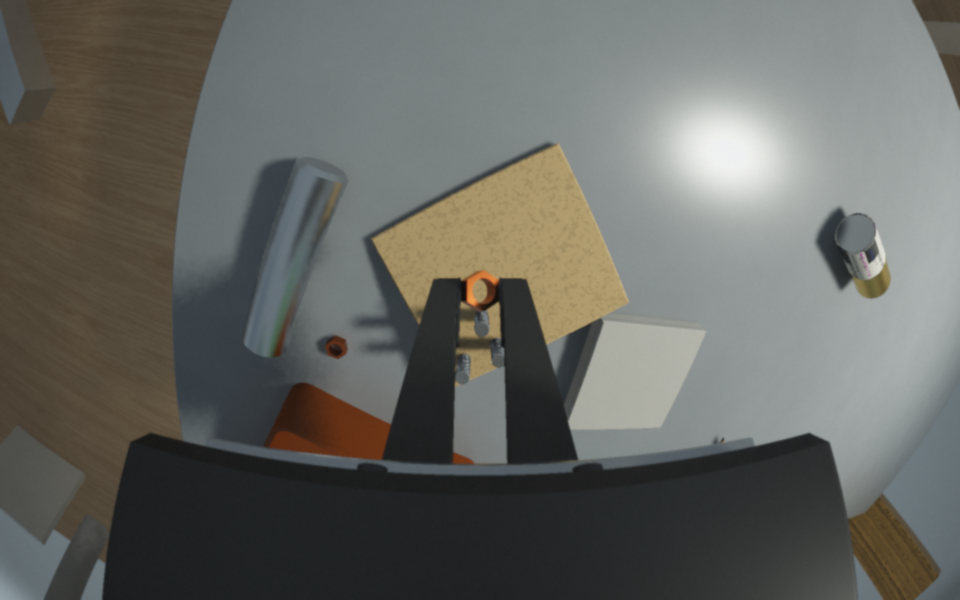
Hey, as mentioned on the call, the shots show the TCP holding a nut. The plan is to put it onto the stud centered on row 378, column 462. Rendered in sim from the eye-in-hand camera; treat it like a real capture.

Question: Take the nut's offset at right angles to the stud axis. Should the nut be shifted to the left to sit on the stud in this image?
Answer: Yes
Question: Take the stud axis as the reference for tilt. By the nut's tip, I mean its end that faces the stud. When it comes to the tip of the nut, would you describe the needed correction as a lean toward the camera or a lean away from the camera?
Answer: Toward
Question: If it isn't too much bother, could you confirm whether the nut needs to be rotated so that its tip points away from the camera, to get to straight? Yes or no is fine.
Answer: No
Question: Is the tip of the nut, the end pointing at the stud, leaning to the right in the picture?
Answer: No
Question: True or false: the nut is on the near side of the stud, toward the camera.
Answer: True
